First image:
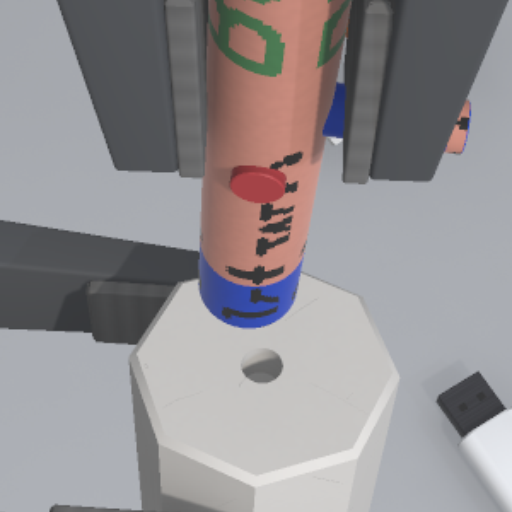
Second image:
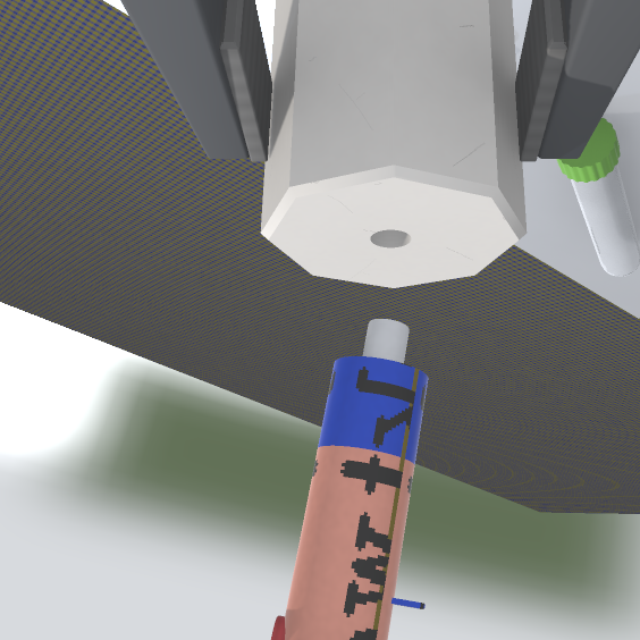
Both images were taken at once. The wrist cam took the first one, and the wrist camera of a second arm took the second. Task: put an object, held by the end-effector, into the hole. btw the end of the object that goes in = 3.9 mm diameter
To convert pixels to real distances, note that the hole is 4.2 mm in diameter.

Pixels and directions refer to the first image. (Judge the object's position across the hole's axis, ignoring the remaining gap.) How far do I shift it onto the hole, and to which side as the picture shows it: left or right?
1.9 mm to the right

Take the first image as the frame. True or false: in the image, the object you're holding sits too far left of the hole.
True

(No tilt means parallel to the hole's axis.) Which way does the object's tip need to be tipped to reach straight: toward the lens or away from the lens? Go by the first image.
Toward the lens, by 9°.

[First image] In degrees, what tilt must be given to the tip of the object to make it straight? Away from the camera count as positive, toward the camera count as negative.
-9°

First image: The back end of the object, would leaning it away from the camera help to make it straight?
Yes

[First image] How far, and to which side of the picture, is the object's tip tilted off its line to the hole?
2° to the left

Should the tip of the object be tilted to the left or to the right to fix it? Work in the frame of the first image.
The tip should be tilted to the right.
